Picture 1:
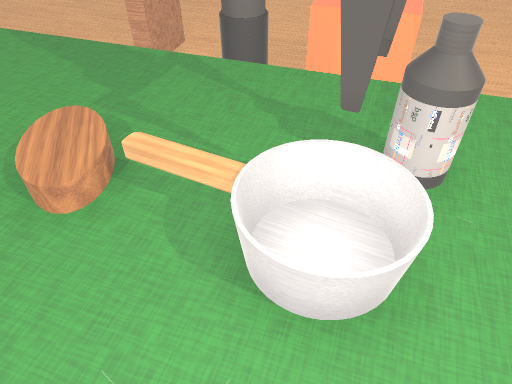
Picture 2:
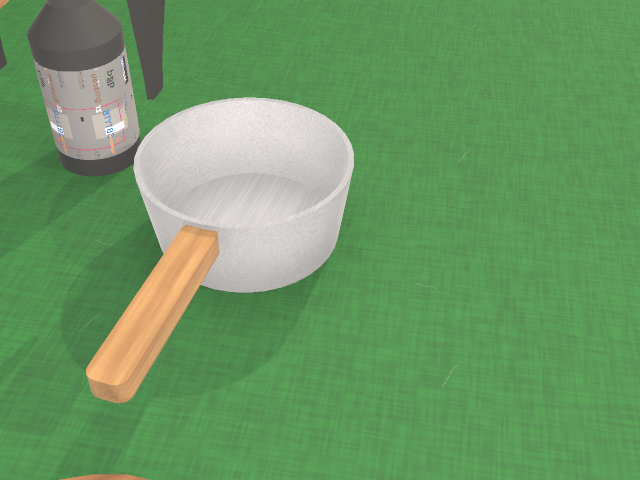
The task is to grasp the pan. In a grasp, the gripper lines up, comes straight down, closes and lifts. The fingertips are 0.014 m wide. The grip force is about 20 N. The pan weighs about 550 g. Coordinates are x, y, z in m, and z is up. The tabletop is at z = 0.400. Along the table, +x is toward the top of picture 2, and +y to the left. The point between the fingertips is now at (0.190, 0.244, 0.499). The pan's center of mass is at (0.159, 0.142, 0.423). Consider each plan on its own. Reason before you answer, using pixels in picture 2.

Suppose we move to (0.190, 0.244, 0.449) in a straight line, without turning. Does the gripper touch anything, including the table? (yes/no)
Path of the gripper's tip: (75, 81) to (90, 146)
Height above the table: 0.099 m to 0.049 m
Nothing is in the way.
Answer: no

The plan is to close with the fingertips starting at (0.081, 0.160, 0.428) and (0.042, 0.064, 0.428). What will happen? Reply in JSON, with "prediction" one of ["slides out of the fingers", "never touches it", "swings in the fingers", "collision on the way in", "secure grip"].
Open fingertips: (202, 288) and (370, 342)
Their height above the table: 0.028 m
Way in: a finger hits the pan at (202, 244).
Answer: {"prediction": "collision on the way in"}

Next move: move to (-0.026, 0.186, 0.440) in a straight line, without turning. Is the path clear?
Path of the gripper's tip: (75, 81) to (115, 436)
Height above the table: 0.099 m to 0.040 m
Nothing is in the way.
Answer: Yes.
